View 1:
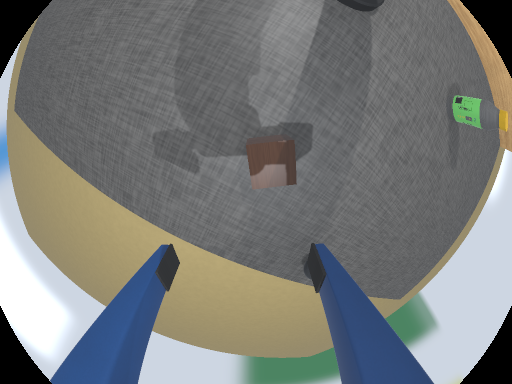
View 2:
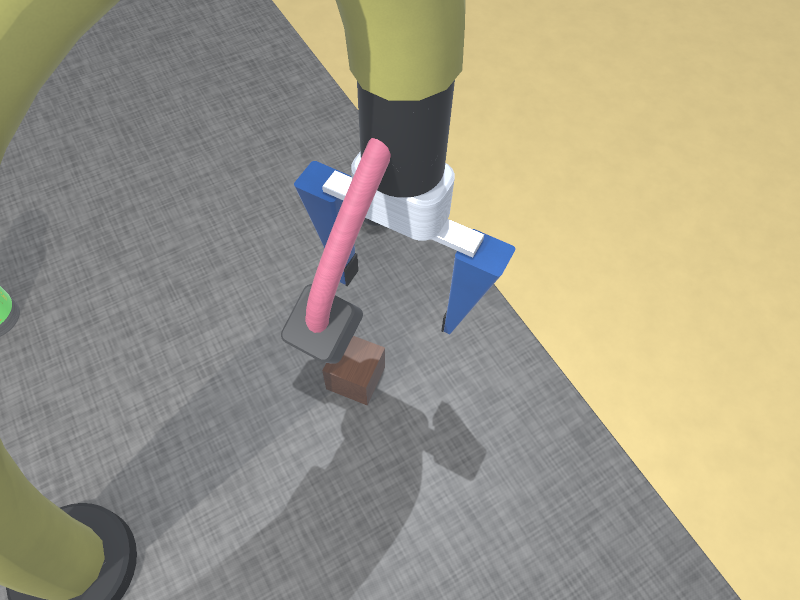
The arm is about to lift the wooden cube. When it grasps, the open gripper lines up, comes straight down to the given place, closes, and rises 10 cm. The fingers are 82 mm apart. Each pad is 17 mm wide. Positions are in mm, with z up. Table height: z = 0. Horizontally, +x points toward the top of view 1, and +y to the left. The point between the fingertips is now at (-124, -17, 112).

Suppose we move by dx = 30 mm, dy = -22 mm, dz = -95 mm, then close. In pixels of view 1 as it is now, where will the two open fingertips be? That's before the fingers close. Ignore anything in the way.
(226, 162) and (307, 161)

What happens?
It's held firmly, and lifts cleanly.
